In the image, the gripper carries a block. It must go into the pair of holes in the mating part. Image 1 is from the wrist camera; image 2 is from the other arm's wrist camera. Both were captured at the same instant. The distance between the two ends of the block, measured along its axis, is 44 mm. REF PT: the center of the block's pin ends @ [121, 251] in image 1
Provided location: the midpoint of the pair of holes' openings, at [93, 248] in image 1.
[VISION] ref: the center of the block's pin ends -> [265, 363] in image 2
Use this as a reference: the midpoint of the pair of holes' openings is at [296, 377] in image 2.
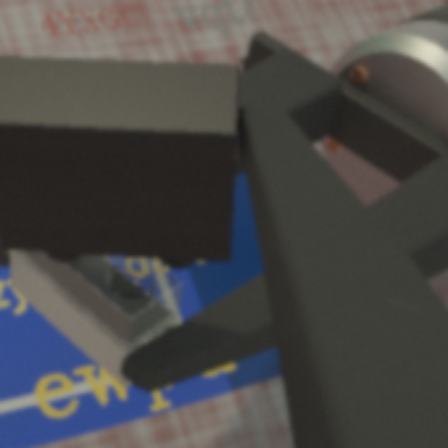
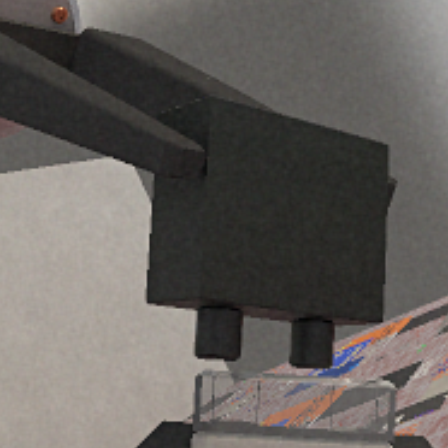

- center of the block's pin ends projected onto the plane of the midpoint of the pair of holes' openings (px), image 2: [264, 376]
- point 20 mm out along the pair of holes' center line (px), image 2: [302, 269]
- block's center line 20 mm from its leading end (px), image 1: [116, 186]
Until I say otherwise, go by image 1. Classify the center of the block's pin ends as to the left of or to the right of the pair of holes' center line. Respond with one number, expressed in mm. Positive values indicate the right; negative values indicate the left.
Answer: 5.4
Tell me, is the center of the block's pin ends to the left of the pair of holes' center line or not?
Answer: no
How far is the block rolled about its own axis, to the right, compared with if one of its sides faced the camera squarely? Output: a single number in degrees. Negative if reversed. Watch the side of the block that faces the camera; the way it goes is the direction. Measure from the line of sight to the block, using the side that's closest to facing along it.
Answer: -9.4
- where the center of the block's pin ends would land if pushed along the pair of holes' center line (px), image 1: [120, 259]
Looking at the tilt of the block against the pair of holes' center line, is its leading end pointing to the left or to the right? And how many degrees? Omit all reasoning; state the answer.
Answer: 4.5° right
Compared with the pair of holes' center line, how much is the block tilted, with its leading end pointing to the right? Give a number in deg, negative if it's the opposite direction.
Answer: 4.5
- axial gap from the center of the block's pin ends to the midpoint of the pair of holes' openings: 2.4 mm
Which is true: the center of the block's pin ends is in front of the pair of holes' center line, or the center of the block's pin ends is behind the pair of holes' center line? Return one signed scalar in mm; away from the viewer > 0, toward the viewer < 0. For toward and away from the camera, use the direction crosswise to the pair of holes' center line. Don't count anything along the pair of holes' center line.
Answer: -2.7
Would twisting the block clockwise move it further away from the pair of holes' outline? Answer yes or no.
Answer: No
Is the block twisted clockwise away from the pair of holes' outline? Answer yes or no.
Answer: No
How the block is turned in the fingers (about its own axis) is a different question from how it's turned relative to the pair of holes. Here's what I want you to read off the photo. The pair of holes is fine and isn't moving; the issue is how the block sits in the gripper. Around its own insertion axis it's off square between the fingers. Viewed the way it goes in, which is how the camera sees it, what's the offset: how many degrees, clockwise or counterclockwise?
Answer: 4.6 degrees clockwise
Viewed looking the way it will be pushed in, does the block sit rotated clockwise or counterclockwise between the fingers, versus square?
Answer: clockwise
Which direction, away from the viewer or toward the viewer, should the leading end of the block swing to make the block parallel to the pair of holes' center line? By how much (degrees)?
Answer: 4.9° toward
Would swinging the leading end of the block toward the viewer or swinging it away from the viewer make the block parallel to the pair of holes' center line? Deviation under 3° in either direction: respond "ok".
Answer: toward
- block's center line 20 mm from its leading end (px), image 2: [271, 255]
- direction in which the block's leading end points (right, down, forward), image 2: [-0.06, 0.99, -0.10]
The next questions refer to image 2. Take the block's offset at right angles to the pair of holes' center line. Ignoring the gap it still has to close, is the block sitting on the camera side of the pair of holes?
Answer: Yes
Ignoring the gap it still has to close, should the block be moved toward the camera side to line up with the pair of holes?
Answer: No
